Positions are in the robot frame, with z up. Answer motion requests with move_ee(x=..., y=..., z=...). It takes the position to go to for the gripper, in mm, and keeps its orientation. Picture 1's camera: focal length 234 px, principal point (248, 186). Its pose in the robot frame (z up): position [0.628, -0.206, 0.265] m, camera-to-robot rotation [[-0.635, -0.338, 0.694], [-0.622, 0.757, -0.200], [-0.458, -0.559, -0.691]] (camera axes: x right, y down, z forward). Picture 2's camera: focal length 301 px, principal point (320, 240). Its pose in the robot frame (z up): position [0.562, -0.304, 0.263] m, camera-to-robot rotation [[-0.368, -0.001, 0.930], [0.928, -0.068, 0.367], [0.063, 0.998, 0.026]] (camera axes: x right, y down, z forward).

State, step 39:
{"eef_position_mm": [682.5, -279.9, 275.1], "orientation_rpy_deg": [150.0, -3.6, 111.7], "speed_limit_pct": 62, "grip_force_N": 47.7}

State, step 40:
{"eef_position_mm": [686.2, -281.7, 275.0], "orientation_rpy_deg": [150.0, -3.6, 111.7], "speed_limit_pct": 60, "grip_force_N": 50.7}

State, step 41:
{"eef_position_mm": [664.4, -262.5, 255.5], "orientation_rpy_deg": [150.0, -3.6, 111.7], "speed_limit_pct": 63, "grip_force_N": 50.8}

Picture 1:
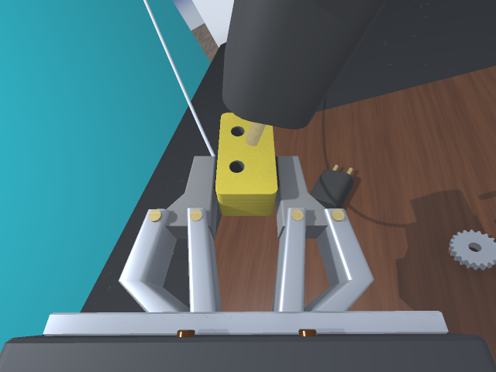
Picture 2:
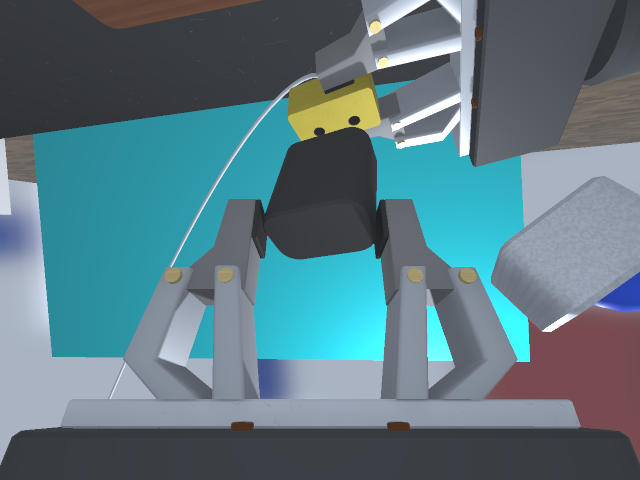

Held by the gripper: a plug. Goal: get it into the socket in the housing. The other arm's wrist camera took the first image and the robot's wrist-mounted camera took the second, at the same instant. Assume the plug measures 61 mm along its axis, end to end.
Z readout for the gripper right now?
255.5

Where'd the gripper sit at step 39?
[682.5, -279.9, 275.1]

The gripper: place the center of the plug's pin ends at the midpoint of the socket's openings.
move_ee(x=674.4, y=-256.5, z=245.2)
